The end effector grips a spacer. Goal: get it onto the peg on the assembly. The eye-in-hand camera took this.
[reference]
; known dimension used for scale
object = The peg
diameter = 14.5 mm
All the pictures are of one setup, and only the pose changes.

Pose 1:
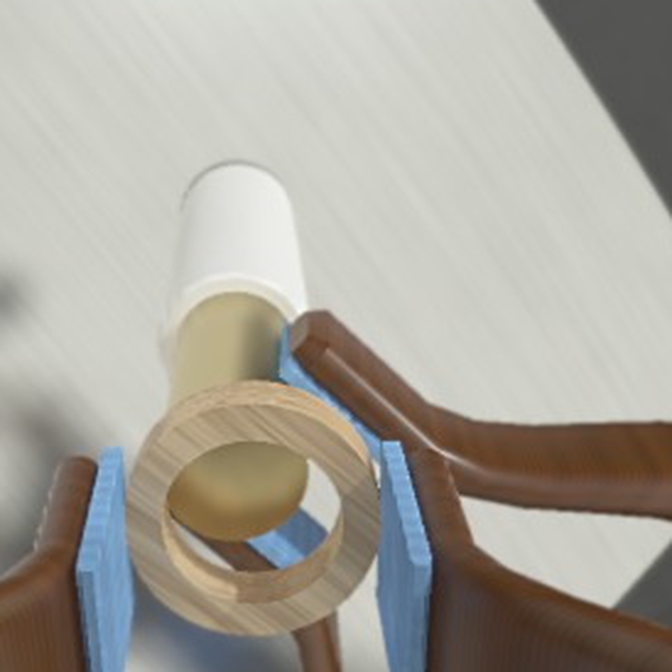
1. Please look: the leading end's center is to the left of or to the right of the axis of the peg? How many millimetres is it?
Right, 1.9 mm

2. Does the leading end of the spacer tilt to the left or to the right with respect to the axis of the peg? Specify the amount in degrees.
Right, 2°

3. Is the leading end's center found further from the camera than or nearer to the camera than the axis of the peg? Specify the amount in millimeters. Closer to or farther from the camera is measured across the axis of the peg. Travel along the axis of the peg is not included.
Further, 0.1 mm
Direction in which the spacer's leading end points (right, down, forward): [0.00, -0.50, 0.87]

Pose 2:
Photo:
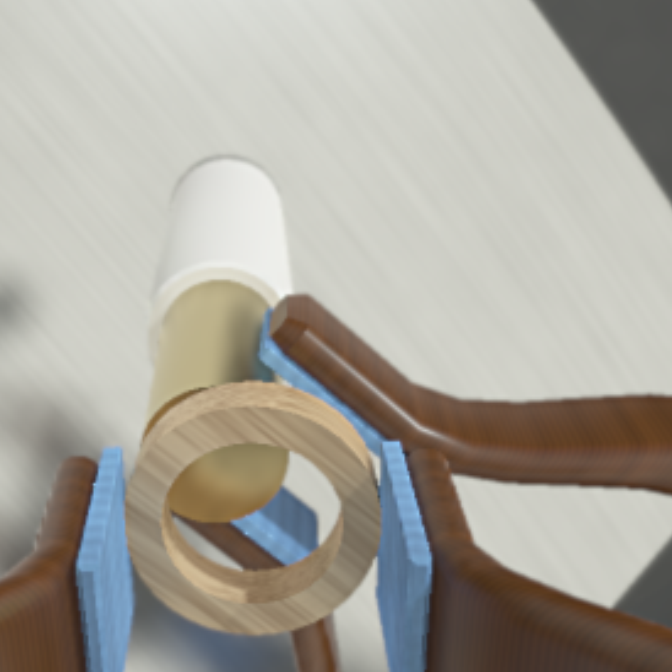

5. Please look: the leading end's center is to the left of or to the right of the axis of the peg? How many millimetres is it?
Right, 3.8 mm

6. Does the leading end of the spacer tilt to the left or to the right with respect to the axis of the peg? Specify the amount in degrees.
Right, 3°

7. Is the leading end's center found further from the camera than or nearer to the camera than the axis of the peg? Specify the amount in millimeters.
Further, 1.1 mm
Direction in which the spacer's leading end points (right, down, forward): [0.02, -0.52, 0.85]

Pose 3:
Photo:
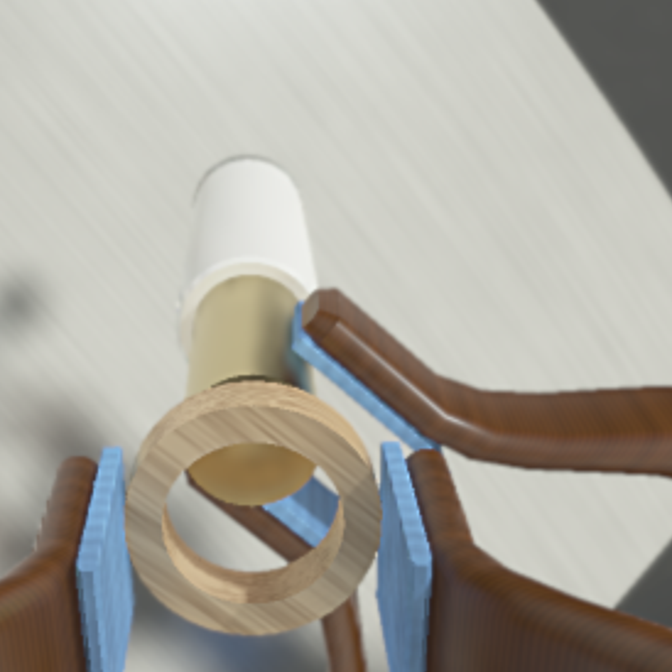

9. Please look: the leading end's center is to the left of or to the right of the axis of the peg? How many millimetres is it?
Left, 0.1 mm

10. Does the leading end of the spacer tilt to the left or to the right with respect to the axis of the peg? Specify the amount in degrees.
0°

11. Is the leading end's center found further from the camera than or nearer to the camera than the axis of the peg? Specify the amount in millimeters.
Further, 0.3 mm
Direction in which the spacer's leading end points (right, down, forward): [-0.03, -0.52, 0.86]

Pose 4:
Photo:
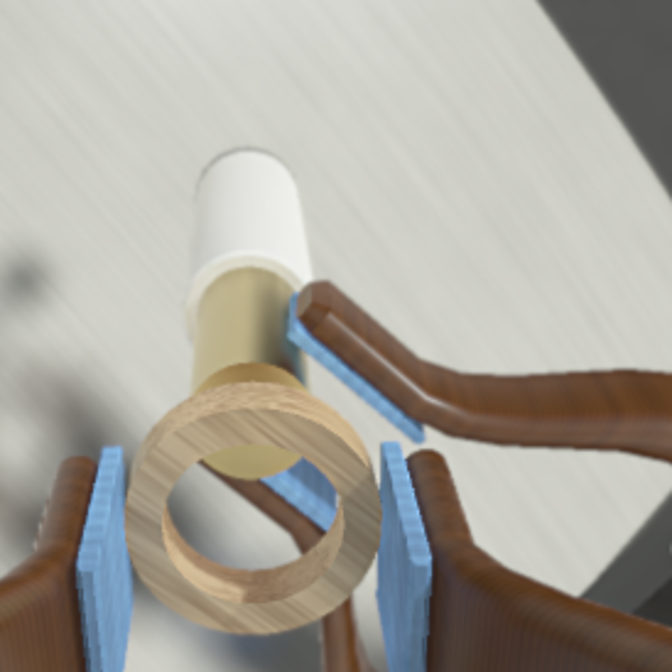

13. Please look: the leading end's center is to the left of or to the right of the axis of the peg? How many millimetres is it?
0.0 mm

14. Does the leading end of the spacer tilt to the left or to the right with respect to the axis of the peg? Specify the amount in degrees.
0°

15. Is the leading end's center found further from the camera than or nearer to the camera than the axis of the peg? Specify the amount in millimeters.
Nearer, 4.3 mm
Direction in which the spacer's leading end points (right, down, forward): [-0.03, -0.54, 0.84]

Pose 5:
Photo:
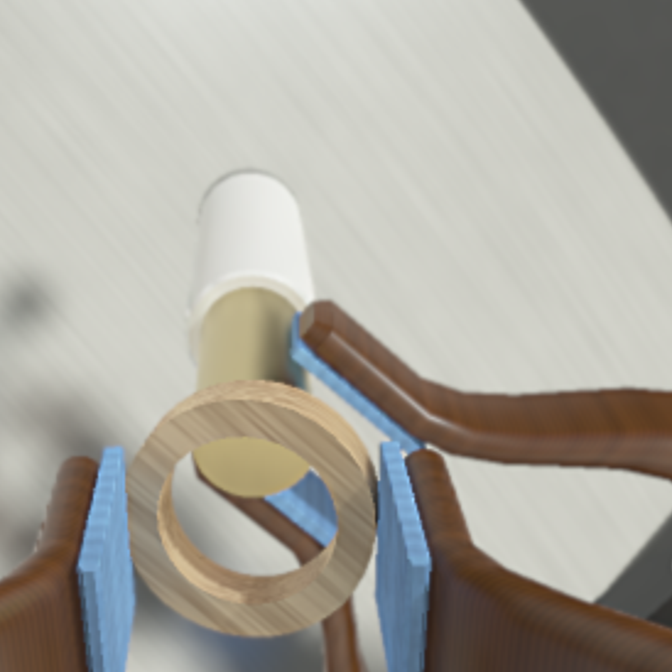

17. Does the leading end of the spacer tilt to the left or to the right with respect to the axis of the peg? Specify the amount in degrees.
Right, 9°

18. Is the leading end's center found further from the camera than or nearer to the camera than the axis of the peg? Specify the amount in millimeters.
Nearer, 5.7 mm
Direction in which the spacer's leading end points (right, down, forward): [0.14, -0.45, 0.88]

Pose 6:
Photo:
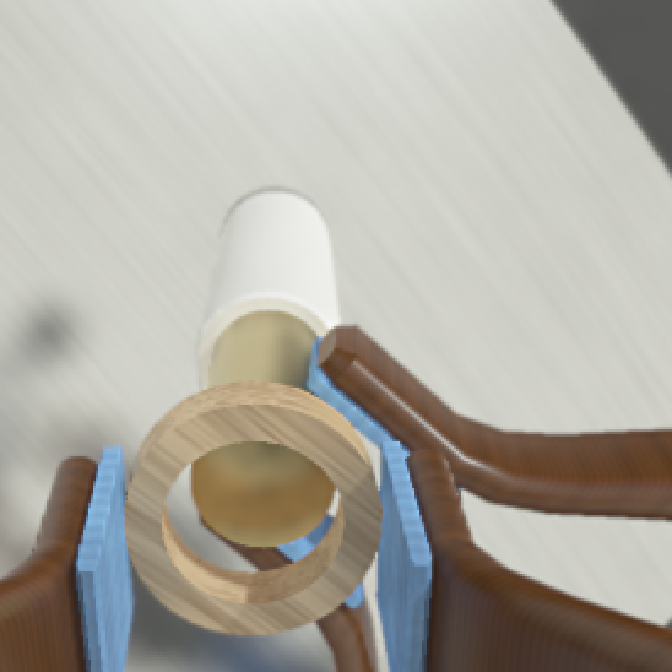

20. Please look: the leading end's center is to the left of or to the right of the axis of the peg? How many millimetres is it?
Left, 0.9 mm

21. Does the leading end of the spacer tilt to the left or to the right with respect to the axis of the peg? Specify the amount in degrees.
Left, 2°

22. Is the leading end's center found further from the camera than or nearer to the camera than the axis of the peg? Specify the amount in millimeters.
Nearer, 1.9 mm
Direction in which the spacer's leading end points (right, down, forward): [-0.03, -0.50, 0.86]
